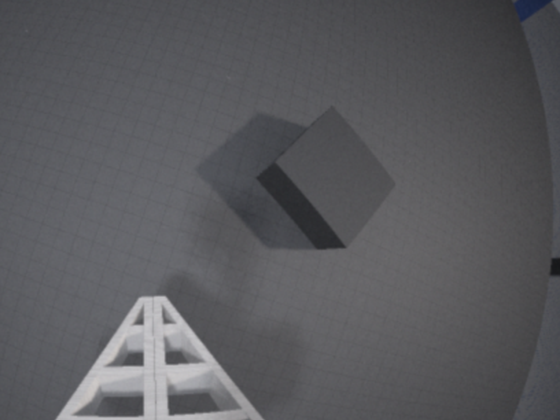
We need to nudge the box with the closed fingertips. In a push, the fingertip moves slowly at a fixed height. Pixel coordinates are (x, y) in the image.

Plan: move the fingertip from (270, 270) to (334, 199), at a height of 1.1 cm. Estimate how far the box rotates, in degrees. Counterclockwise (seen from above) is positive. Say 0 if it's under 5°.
28
